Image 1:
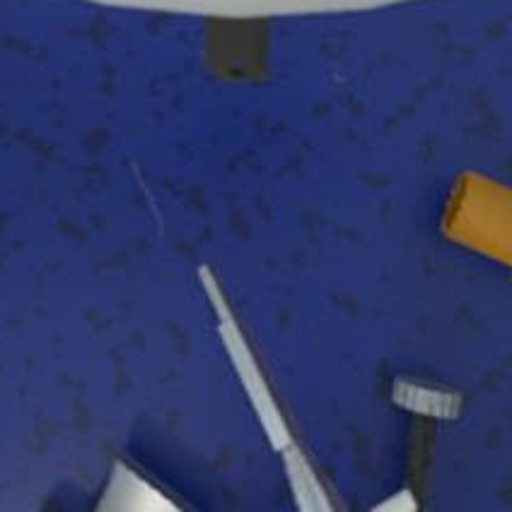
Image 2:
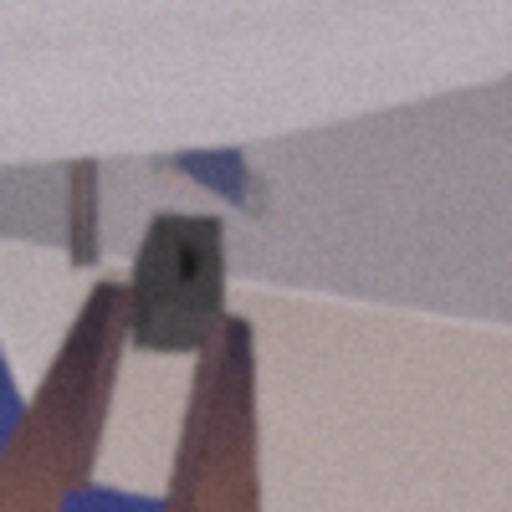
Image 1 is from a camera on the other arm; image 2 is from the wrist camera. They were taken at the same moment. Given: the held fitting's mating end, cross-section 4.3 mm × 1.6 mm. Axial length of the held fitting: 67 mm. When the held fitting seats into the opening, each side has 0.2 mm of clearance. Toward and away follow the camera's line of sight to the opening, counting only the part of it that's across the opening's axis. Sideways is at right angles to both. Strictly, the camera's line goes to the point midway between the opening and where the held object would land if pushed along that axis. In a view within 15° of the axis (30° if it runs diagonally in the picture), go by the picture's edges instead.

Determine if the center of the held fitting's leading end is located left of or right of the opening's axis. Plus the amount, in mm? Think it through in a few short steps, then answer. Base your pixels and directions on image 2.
Leading end at [263, 197], opening at [189, 260]
Gap along the axis ≈ 25.7 mm
Pushed straight in, it lands at [222, 262]
Its miss has a component of 28.8 px right
Scale that way ≈ 9.92 px/mm
Offset = 28.8 / 9.92 = 2.9 mm
Answer: right, 2.9 mm
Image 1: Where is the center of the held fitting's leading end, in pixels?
[205, 267]
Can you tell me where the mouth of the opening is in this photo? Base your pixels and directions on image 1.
[237, 72]
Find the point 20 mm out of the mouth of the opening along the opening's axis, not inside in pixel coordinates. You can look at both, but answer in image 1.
[232, 221]
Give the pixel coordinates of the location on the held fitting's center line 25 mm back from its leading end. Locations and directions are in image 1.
[303, 469]
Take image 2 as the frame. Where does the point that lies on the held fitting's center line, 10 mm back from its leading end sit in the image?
[219, 168]
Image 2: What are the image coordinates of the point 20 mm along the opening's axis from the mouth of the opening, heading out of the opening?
[216, 212]
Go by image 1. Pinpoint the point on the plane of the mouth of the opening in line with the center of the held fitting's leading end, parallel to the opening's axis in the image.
[214, 73]
